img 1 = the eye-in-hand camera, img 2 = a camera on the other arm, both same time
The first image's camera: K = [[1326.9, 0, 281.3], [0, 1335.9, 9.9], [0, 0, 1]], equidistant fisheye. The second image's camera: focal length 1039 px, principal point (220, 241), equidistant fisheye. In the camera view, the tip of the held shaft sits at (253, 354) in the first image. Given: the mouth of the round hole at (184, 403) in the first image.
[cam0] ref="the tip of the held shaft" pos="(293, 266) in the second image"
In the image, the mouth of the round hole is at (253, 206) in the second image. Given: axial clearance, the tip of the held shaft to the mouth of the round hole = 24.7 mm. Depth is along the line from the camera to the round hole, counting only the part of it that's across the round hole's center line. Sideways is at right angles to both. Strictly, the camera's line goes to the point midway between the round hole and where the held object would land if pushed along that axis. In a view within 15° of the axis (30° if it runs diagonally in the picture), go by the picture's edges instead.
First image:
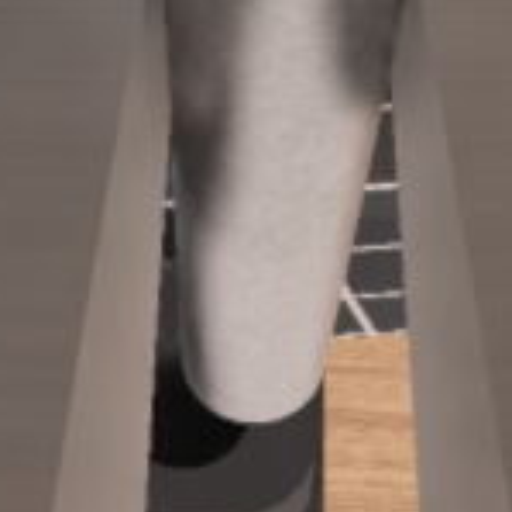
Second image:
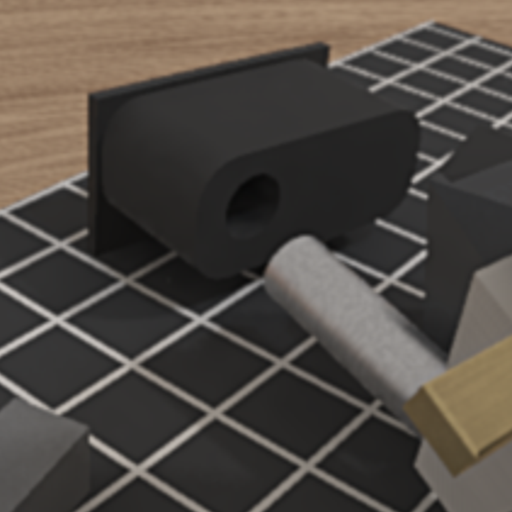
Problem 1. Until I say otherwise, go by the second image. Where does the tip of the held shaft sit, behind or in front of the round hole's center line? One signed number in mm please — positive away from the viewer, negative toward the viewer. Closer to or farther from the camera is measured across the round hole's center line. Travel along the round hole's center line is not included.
-6.9
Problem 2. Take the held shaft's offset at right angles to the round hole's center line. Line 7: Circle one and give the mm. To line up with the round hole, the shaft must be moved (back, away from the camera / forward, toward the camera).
Back, away from the camera, 6.9 mm
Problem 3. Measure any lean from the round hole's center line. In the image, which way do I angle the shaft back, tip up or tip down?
Tip down
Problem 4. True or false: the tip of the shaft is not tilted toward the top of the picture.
False
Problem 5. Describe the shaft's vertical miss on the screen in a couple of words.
Too far down
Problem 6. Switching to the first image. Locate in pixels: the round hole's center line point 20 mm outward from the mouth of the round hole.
(172, 366)
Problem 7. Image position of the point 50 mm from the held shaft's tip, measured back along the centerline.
(273, 122)
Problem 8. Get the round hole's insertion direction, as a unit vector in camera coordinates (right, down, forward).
[0.00, 0.48, 0.88]
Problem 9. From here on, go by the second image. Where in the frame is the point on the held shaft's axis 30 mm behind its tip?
(383, 350)
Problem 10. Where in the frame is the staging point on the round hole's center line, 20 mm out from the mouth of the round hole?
(309, 244)
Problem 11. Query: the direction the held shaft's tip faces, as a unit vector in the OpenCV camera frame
[-0.57, -0.54, 0.62]
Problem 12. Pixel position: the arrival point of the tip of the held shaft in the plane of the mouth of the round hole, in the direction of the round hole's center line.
(222, 218)
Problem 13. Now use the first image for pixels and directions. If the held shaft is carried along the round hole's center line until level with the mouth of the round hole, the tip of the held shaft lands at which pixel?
(257, 401)
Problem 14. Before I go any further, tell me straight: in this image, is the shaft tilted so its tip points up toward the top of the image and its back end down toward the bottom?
No
